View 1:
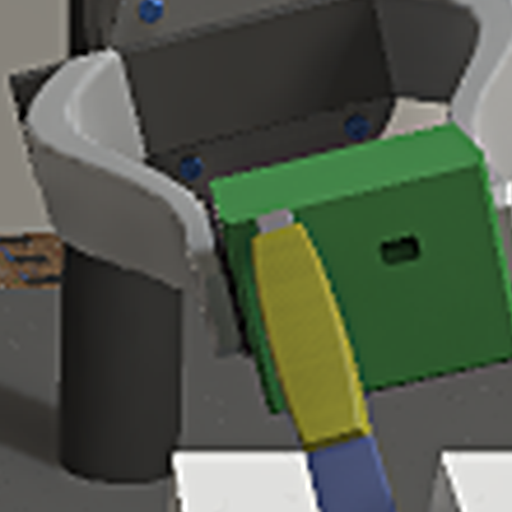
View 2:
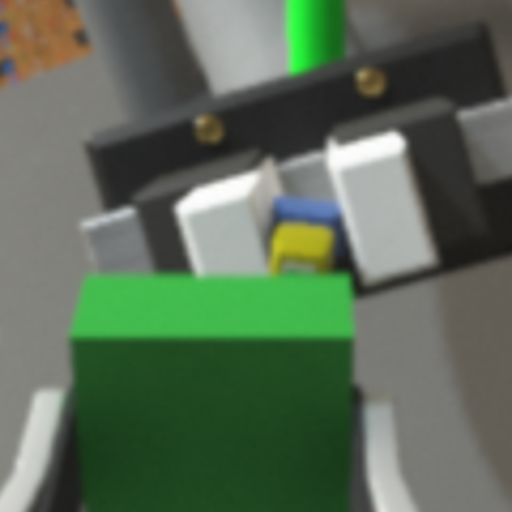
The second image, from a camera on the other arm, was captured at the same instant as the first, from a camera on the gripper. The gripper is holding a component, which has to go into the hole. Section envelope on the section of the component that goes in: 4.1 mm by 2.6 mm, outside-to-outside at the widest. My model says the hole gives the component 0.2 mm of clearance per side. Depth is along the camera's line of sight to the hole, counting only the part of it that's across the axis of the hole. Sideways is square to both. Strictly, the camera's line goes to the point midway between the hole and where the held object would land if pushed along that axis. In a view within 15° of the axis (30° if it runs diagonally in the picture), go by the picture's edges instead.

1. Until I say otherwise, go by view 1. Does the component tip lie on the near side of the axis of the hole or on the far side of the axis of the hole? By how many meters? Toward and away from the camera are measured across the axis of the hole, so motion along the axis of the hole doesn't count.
0.010 m to the near side
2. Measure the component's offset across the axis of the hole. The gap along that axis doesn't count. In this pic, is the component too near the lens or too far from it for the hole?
Too near
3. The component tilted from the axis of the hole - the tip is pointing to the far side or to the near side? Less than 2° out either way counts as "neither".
near side
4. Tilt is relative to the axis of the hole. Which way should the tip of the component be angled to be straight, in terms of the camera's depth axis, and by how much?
Away from the camera, 18°
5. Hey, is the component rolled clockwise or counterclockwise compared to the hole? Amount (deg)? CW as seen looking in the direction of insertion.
Unclear from this view: somewhere between 18° clockwise and 15° counterclockwise. A closer look or another angle would help.
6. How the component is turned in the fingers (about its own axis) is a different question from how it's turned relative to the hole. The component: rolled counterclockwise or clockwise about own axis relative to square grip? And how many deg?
Can't tell exactly from this view: probably between 2° clockwise and 31° counterclockwise. A closer look or another angle would help.
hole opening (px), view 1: [400, 251]
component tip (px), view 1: [274, 220]
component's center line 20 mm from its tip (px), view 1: [304, 330]
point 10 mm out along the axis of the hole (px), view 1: [417, 279]
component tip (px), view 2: [298, 280]
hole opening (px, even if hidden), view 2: [188, 337]
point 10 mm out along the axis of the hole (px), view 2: [193, 299]
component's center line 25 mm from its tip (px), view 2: [303, 253]
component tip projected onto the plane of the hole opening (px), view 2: [298, 282]
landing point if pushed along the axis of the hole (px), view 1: [273, 218]
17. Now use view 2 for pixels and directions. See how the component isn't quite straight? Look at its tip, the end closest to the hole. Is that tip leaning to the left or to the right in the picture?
Left
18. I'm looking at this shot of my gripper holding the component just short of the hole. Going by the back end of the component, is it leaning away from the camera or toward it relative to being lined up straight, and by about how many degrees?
Away from the camera, 19°
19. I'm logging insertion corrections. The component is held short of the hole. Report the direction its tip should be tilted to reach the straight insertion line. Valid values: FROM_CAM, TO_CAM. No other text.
FROM_CAM
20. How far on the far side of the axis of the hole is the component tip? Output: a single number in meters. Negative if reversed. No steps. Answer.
-0.009
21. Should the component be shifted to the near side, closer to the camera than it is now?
No
